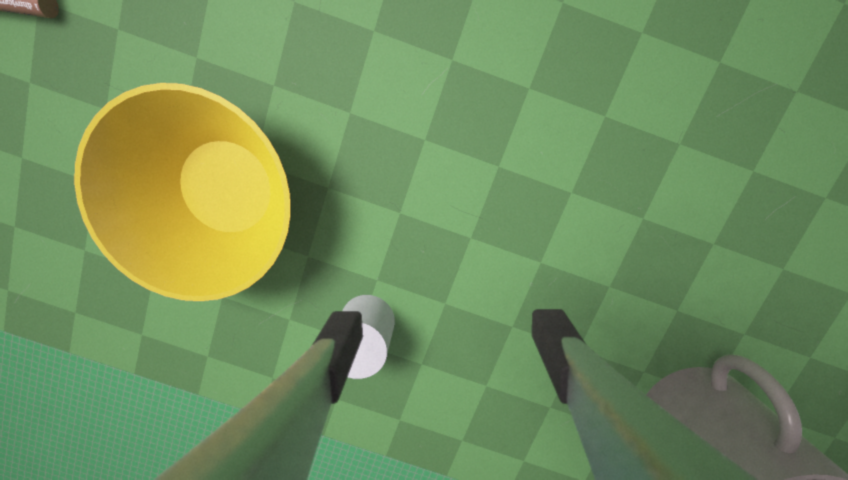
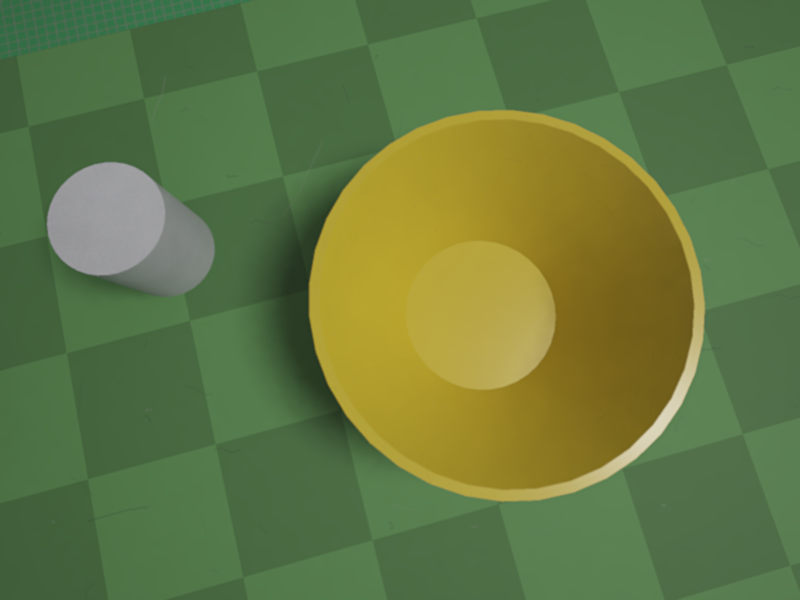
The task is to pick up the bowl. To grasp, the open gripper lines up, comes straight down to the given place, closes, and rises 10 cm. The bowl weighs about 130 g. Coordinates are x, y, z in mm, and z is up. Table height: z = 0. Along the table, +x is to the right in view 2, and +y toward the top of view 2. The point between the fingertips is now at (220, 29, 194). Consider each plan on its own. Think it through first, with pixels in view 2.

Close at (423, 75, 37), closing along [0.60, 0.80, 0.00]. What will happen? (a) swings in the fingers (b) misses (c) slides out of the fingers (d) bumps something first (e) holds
Open fingertips: (613, 442) and (687, 331)
Their height above the table: 37 mm
Way in: a finger hits the bowl at (629, 445).
Answer: d

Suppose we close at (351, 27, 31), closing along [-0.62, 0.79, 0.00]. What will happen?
Open fingertips: (417, 459) and (504, 573)
Their height above the table: 31 mm
Way in: a finger hits the bowl at (426, 466).
Answer: A finger hits the bowl on the way in.
